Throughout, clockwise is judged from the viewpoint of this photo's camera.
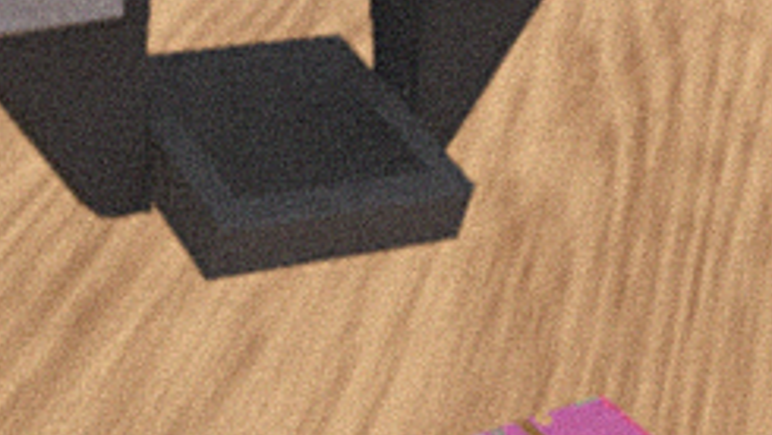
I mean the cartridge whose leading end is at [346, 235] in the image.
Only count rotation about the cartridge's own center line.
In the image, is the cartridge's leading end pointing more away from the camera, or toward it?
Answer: toward
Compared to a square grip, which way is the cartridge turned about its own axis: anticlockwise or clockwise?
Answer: clockwise
